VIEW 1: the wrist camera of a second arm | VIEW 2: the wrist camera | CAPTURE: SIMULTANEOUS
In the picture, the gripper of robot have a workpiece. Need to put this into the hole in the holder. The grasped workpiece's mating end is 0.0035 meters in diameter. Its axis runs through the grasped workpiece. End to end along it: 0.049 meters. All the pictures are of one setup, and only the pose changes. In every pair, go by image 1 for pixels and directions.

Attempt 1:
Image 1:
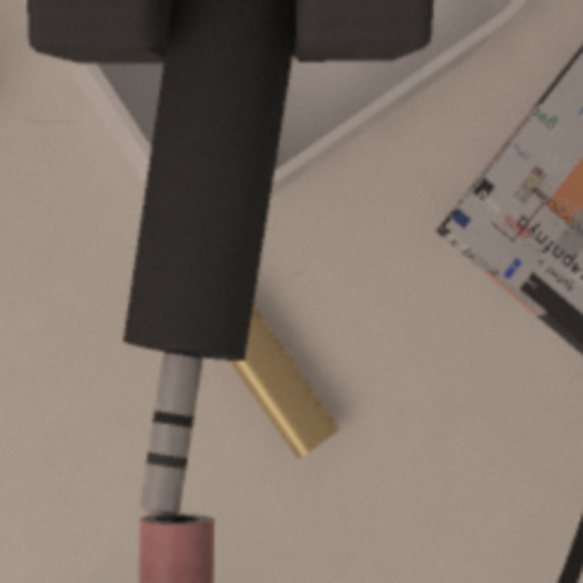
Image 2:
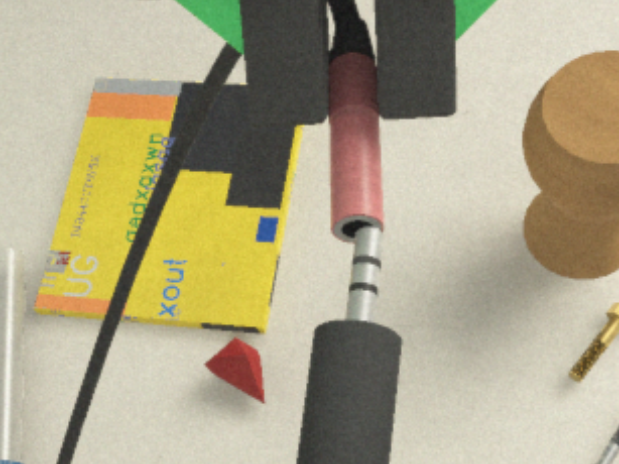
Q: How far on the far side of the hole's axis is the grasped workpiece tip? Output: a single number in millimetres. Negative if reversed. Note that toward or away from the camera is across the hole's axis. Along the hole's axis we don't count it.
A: 0.0
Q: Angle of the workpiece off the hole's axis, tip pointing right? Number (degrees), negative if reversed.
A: -8
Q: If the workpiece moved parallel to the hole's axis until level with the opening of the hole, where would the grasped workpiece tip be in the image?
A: (158, 518)

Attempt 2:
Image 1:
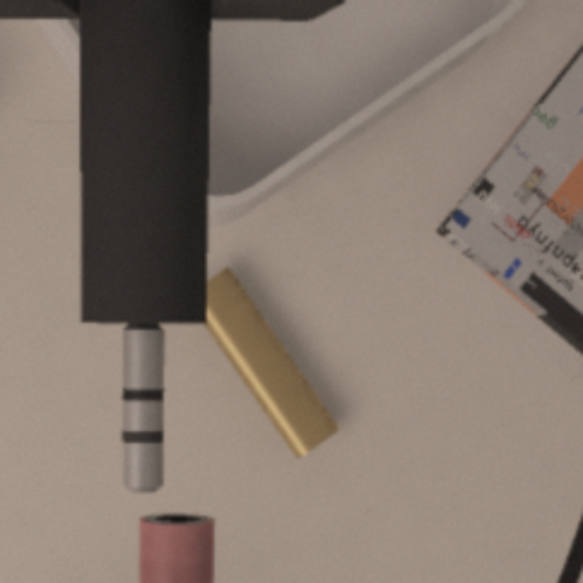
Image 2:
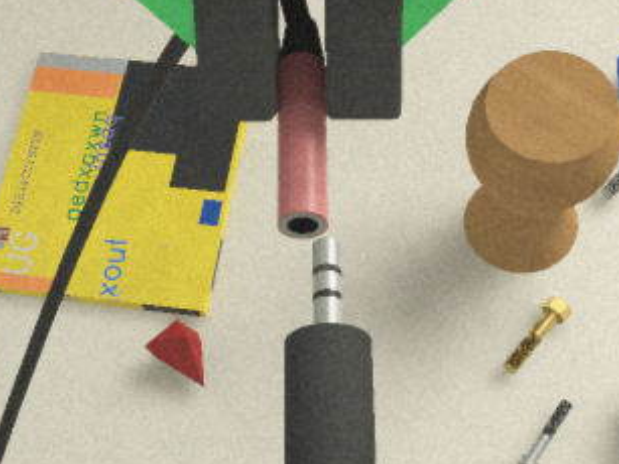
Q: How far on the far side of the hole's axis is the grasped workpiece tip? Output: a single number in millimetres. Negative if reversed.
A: 0.0
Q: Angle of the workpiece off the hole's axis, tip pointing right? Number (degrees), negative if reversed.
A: 0
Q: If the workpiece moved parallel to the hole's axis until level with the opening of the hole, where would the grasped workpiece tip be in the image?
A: (142, 518)

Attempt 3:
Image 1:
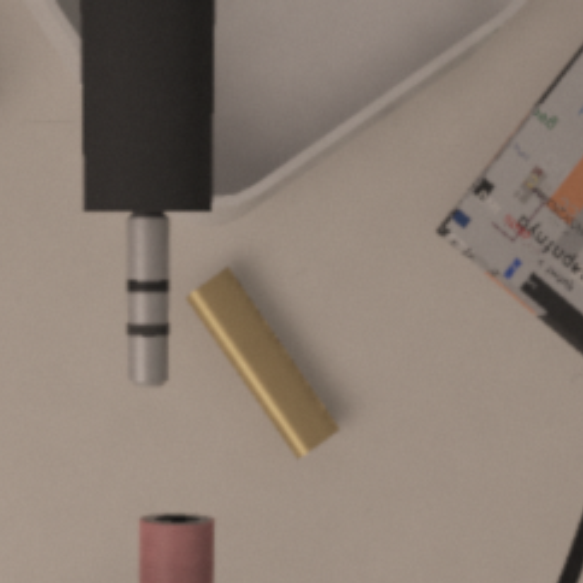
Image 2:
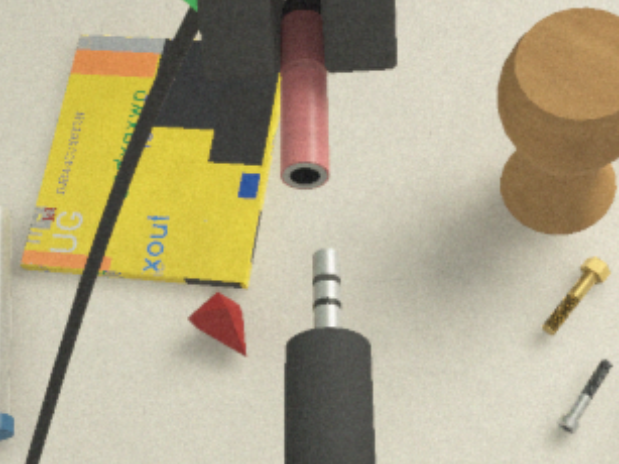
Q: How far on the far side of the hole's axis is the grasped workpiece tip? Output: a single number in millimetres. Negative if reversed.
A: 0.8
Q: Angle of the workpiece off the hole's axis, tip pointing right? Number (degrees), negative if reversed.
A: 0
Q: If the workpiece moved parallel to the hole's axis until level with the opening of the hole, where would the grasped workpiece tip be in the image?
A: (147, 517)

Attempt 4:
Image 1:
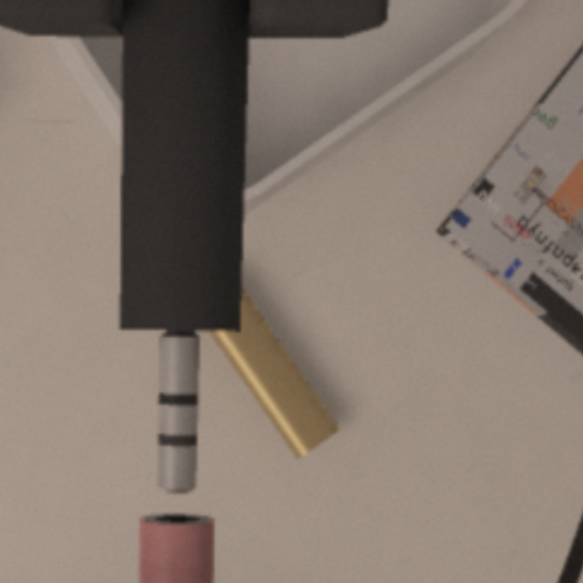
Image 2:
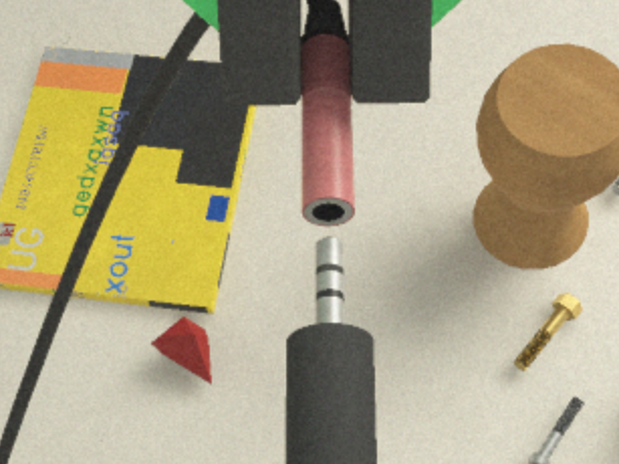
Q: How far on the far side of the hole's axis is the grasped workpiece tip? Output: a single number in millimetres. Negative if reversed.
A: 3.8
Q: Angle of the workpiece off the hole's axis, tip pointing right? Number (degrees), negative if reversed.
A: -1
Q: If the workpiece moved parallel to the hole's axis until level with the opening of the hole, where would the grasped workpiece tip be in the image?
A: (176, 512)
